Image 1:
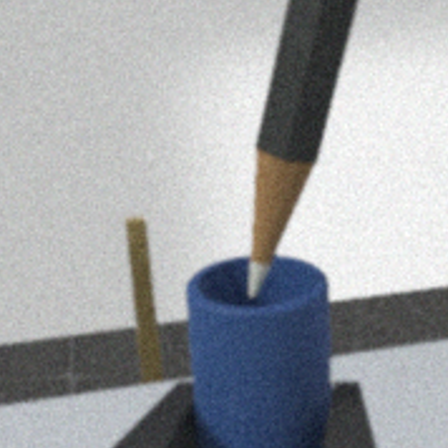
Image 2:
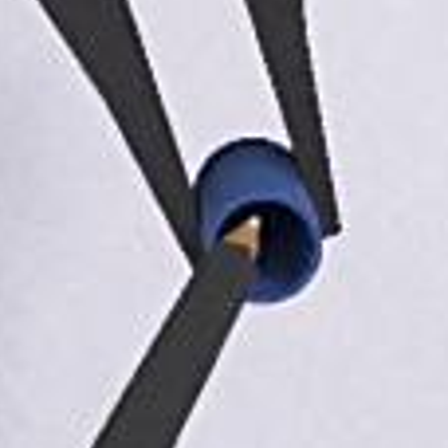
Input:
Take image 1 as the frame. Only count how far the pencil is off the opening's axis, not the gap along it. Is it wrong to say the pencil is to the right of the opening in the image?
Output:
Yes

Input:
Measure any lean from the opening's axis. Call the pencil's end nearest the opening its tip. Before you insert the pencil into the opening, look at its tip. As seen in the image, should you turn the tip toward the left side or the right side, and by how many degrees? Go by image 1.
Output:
The right side, 15 degrees

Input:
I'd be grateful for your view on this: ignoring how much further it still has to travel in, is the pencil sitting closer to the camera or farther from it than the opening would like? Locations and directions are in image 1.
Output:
closer

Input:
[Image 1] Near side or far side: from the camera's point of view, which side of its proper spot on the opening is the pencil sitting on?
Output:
Near side

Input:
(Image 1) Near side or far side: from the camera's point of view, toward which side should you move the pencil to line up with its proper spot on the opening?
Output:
Far side
